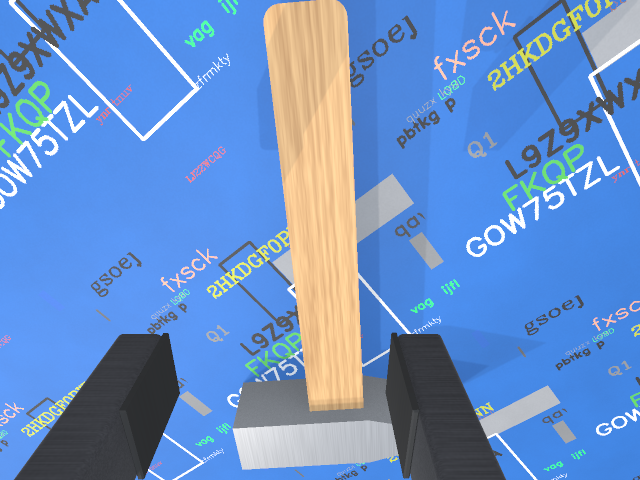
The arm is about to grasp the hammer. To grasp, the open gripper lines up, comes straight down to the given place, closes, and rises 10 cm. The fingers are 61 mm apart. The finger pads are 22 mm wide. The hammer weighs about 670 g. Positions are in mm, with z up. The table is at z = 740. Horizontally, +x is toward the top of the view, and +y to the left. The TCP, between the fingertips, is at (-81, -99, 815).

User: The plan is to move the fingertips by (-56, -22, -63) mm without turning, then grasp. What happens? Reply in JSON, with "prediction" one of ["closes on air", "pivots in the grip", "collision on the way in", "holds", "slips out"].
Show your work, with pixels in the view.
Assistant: Open fingertips: (278, 362) and (402, 362)
Their height above the table: 12 mm
Way in: clear.
The fingers overlap it by 10 mm from their tips.
Width at the pads: 26 mm
Once gripped, the pads press on it head-on.
Weight: about 670 g
Center of mass: (329, 405), 27 mm horizontally from the middle of where it's gripped
The pads can hold that.
Answer: {"prediction": "holds"}
